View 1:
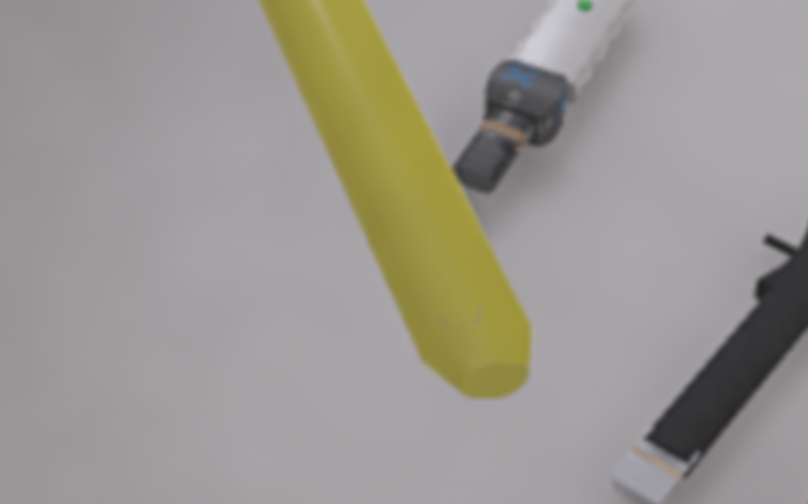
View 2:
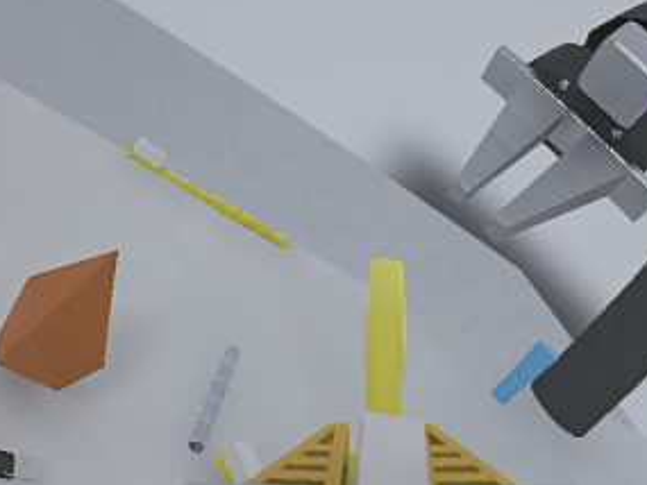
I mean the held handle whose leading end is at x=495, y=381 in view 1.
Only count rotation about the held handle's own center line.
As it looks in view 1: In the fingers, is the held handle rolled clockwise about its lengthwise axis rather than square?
No
